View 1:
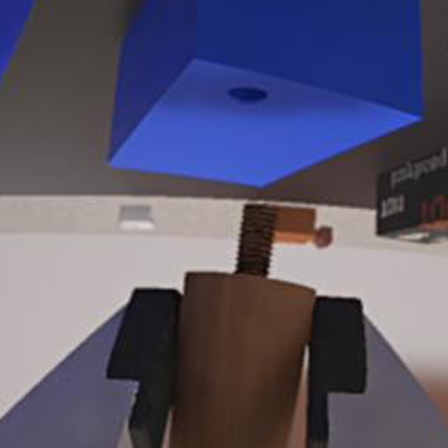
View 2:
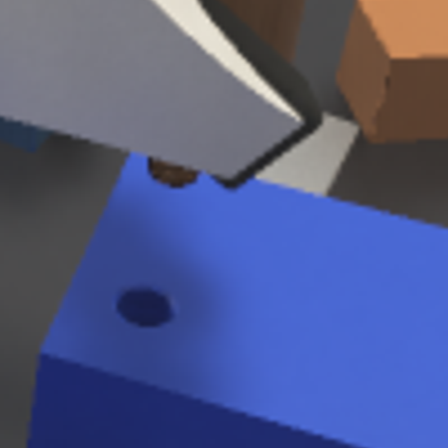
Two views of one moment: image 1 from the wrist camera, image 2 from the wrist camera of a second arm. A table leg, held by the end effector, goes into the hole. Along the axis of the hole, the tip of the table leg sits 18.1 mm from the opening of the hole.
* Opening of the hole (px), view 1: (247, 96)
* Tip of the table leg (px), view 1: (261, 207)
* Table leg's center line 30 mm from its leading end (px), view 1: (234, 398)
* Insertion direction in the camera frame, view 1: [0.05, -1.00, -0.06]
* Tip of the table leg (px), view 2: (173, 170)
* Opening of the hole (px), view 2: (145, 304)
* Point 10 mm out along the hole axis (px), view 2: (156, 242)
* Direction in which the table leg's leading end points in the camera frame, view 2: [-0.02, 0.67, 0.75]
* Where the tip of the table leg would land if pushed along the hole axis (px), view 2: (151, 286)
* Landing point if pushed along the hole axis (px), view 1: (266, 100)
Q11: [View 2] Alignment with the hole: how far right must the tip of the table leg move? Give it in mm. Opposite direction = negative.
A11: -0.4
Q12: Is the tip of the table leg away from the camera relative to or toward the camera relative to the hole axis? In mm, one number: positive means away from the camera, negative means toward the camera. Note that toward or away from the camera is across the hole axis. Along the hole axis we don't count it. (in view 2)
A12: 3.4
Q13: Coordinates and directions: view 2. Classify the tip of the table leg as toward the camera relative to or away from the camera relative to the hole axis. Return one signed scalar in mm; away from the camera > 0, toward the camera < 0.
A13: 3.4
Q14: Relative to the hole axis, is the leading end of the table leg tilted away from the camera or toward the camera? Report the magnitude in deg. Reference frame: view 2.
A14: Away, 4.9°
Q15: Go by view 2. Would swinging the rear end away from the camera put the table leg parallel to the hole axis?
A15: Yes
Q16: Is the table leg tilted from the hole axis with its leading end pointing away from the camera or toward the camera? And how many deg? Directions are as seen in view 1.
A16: Away, 1.1°
